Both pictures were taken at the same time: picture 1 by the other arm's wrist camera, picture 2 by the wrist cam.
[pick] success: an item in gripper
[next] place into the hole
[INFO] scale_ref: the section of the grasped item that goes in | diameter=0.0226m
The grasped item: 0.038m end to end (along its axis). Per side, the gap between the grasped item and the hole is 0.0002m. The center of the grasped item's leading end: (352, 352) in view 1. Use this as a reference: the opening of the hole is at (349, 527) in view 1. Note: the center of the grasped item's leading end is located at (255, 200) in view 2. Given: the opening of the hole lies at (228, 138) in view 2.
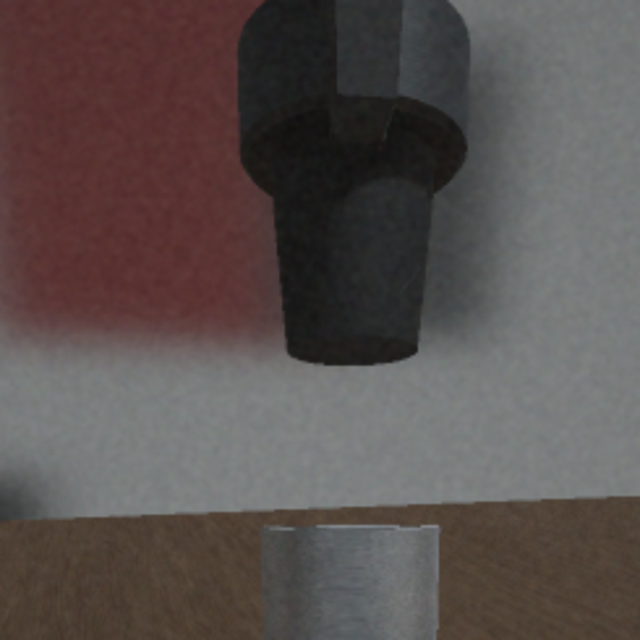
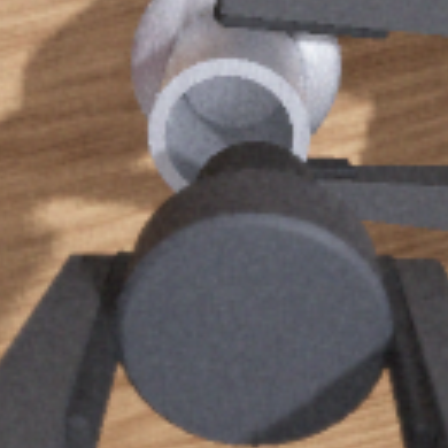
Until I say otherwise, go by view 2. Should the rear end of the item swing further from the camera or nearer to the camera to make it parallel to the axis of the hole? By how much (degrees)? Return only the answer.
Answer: 0 deg
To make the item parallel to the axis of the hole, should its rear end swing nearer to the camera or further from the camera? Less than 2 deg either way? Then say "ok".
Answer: ok
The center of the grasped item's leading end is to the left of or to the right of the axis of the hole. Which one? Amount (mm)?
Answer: Right, 4.9 mm
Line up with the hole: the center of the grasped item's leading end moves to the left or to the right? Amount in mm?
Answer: Left, 4.9 mm
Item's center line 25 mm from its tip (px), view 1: (352, 163)
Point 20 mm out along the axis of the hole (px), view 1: (350, 397)
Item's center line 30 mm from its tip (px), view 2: (253, 304)
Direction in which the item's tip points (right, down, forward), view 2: [0.02, -0.46, 0.89]
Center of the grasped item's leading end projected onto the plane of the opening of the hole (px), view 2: (256, 140)
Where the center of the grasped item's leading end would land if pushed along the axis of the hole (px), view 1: (351, 527)
